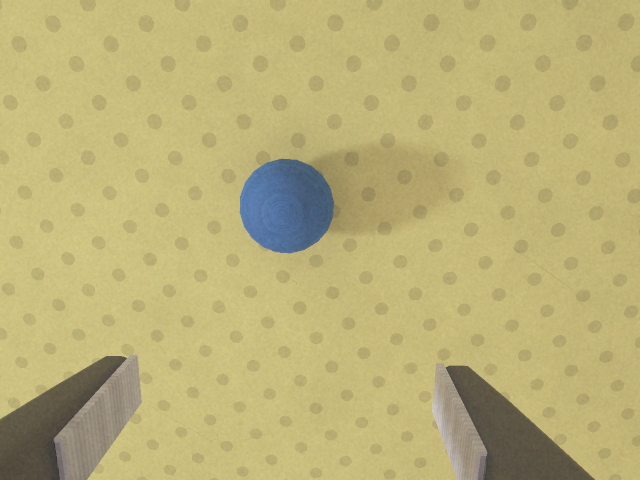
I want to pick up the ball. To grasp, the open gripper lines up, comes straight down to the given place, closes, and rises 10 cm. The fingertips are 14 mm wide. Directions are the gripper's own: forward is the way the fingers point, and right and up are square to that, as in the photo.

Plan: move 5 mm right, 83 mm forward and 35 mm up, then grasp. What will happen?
It's held firmly, and lifts cleanly.

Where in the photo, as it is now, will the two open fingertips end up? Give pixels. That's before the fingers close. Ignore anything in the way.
(228, 199) and (407, 203)
